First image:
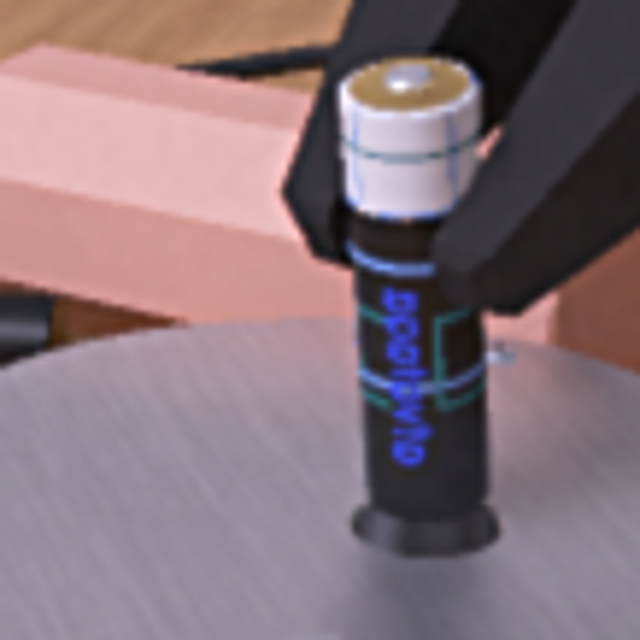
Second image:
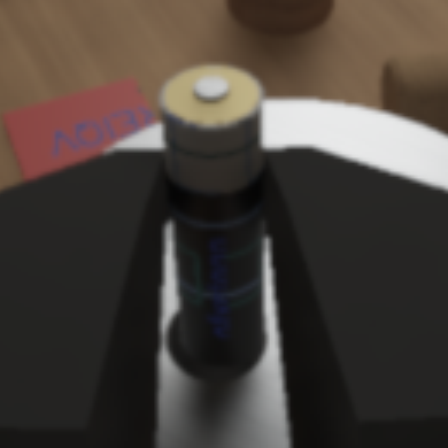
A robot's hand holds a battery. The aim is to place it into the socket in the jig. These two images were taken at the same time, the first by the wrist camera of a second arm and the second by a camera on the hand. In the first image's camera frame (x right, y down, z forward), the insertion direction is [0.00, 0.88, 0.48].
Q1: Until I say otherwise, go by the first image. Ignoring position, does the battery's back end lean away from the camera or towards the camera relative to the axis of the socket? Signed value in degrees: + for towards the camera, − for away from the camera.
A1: 7

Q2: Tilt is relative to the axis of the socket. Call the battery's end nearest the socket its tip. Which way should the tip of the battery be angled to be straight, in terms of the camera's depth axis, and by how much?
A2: Toward the camera, 7°

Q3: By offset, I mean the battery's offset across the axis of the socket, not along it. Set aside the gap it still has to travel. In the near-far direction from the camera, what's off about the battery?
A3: It's too far from the camera.

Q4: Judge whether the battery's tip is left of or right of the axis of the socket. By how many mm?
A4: 0.1 mm right

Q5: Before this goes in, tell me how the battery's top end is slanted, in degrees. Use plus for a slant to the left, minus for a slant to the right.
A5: +4°

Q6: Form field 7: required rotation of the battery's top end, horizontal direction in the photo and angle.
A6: Right, 4°
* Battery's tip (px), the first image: (428, 490)
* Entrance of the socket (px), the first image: (426, 523)
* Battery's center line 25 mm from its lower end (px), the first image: (419, 296)
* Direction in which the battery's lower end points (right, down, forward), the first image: [0.08, 0.81, 0.58]
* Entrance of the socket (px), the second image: (216, 337)
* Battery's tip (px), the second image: (223, 335)
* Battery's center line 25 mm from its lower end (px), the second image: (217, 227)
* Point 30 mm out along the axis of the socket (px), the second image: (212, 228)
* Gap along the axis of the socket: 3.2 mm
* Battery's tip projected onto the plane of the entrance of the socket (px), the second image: (223, 345)
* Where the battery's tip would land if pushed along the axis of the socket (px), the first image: (427, 516)

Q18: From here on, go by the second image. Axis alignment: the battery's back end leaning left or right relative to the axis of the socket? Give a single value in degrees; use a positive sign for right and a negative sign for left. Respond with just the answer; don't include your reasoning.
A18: -1

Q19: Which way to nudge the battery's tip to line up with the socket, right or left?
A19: Left
